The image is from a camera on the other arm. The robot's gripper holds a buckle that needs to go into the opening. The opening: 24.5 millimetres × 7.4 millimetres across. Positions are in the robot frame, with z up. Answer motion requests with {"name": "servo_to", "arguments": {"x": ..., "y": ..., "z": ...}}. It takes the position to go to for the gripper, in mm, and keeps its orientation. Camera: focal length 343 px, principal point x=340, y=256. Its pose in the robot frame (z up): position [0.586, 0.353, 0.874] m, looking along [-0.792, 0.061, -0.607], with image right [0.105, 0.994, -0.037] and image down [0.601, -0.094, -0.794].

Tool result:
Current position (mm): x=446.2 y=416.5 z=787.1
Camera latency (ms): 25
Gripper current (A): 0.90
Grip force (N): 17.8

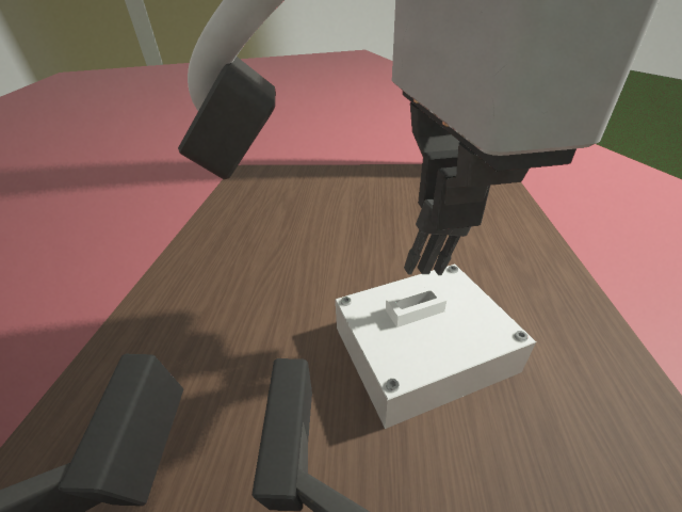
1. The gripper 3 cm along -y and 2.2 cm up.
{"name": "servo_to", "arguments": {"x": 446.2, "y": 386.5, "z": 809.1}}
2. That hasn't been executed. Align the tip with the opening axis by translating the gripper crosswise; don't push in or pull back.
{"name": "servo_to", "arguments": {"x": 445.6, "y": 415.2, "z": 787.1}}
